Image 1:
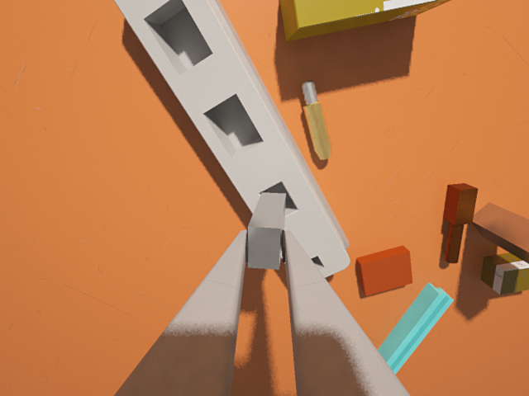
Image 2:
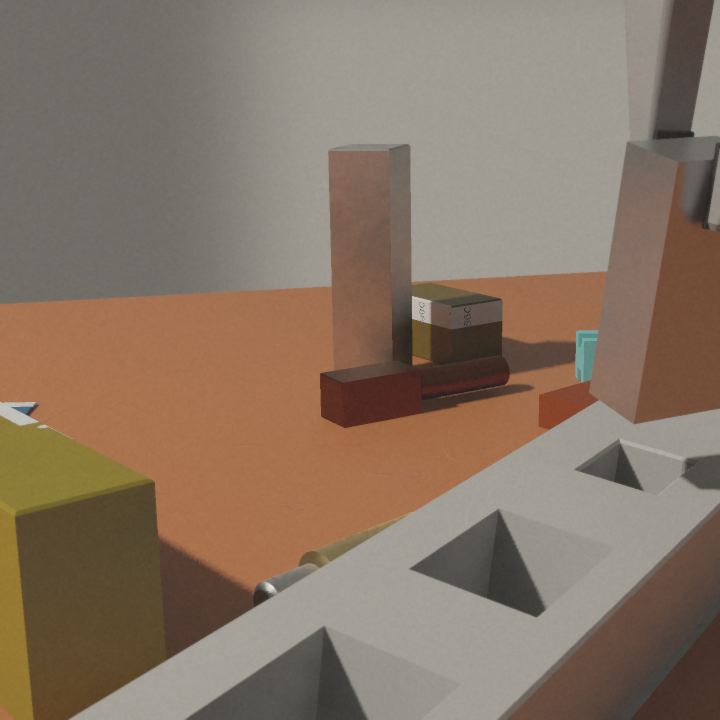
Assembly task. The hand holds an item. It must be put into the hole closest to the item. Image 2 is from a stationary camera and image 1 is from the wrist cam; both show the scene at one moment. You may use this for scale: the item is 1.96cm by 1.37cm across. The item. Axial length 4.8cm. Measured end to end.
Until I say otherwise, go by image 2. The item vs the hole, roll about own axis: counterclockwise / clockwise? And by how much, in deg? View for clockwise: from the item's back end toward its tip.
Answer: 30.5° clockwise
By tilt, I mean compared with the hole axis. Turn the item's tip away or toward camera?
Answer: toward
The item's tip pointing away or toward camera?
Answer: away
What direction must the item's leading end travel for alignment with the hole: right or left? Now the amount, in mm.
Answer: 1.0 mm left
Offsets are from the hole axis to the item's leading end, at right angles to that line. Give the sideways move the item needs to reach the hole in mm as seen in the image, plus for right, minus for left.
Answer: -1.0 mm
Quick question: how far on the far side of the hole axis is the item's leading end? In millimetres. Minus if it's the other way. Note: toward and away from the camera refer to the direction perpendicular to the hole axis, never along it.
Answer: -3.6
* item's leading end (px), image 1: (273, 209)
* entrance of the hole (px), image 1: (278, 202)
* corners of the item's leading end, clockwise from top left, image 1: (261, 192), (285, 193), (284, 225), (261, 224)
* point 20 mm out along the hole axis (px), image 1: (279, 216)
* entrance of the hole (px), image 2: (637, 465)
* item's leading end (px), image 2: (653, 400)
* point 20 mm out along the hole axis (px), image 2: (654, 366)
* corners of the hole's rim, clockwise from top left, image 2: (578, 469), (620, 440), (694, 461), (656, 493)
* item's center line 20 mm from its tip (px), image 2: (671, 300)
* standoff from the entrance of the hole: 14.6 mm
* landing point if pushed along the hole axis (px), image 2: (641, 473)
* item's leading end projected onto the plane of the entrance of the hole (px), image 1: (273, 199)
